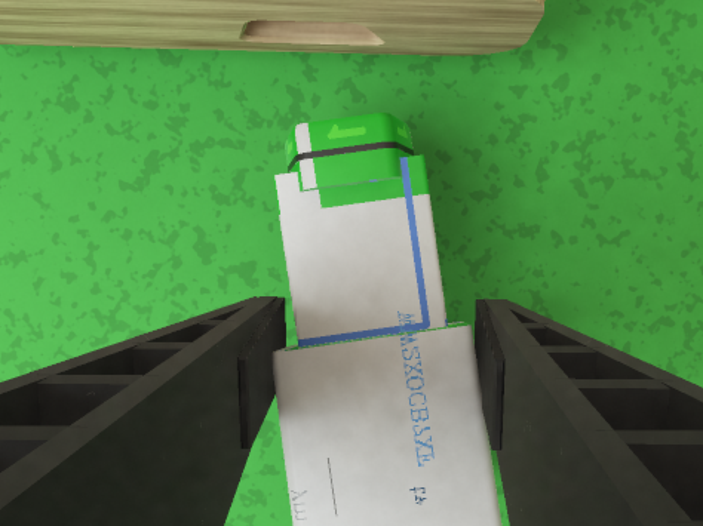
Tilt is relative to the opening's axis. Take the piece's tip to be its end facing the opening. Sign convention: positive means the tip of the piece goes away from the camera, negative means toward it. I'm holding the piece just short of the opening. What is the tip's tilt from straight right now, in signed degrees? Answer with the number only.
5
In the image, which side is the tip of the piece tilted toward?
Left
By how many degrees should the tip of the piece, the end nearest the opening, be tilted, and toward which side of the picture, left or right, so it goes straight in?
9° to the right
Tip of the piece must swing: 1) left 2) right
2
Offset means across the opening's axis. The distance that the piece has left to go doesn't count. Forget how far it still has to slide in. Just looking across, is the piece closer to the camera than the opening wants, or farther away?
farther away
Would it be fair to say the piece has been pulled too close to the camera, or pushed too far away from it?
pushed
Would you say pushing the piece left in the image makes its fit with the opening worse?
No
